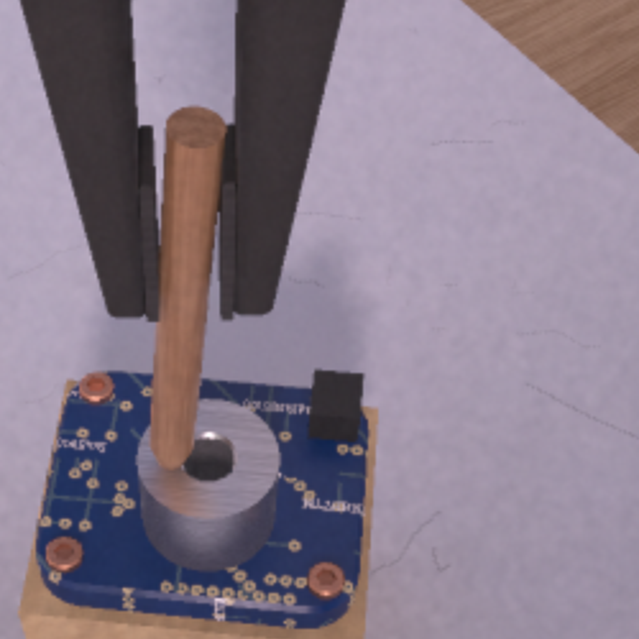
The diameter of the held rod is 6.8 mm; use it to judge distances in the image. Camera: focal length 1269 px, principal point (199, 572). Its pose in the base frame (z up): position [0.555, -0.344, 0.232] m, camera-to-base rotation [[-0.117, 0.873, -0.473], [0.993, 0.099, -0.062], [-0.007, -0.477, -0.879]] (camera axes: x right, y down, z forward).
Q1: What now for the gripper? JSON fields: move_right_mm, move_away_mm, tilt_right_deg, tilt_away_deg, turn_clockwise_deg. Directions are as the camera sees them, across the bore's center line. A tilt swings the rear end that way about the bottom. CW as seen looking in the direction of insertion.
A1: {"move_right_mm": 5.9, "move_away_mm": 0.3, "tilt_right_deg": -4, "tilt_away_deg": -1, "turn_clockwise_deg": 0}
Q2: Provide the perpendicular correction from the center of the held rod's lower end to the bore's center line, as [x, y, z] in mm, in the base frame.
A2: [-1.1, 5.8, 0.0]
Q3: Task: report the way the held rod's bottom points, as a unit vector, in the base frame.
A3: [0.03, -0.07, -1.00]
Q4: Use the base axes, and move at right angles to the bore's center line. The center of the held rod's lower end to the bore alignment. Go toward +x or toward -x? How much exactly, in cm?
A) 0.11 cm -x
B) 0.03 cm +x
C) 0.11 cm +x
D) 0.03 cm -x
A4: A
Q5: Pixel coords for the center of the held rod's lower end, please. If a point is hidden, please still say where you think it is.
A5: (170, 458)
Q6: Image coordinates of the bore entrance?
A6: (208, 457)
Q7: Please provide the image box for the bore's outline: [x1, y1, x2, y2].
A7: [182, 435, 234, 479]
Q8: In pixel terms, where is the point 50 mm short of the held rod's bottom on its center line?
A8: (188, 222)
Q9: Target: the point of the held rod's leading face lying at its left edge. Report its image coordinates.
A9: (156, 458)
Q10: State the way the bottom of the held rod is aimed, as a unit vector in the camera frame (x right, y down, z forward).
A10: [-0.06, 0.49, 0.87]
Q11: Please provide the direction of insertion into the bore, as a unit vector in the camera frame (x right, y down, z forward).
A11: [0.01, 0.48, 0.88]
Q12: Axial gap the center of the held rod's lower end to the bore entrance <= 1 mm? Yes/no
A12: Yes
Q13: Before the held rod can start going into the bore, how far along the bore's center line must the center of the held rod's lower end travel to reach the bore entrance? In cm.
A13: 0.03 cm
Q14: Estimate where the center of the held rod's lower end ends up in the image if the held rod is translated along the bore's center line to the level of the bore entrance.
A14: (170, 459)
